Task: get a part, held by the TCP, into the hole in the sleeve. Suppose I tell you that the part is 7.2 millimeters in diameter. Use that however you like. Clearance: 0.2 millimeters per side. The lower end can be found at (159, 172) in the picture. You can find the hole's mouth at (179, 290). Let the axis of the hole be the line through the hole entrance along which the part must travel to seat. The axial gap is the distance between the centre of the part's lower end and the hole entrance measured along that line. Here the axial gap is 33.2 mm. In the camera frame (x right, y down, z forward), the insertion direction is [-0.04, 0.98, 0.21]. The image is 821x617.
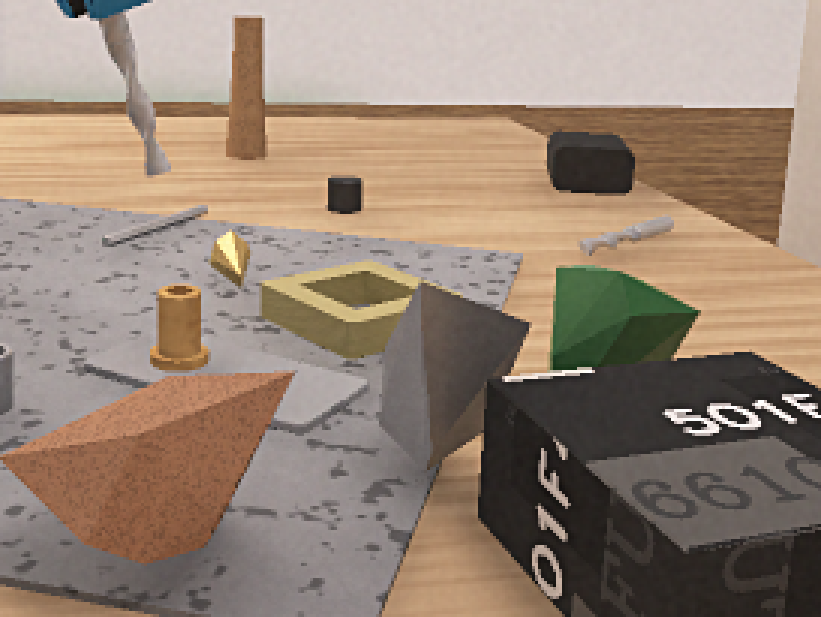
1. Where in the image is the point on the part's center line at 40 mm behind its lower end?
(116, 32)
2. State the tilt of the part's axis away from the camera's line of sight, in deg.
71 degrees
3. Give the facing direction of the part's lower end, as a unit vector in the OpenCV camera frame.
[0.21, 0.91, 0.37]
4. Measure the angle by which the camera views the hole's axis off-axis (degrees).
72 degrees
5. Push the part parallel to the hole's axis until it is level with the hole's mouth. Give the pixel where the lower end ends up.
(159, 288)
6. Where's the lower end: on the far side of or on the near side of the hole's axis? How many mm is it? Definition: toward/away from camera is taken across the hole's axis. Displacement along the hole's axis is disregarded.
Can't tell exactly from this view: somewhere between 4.0 mm to the near side and 8.0 mm to the far side. A closer look or another angle would help.
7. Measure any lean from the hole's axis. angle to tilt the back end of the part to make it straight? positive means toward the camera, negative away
-7°
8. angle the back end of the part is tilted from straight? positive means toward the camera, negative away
+7°
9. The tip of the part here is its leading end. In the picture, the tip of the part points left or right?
right
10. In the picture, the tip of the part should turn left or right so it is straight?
left
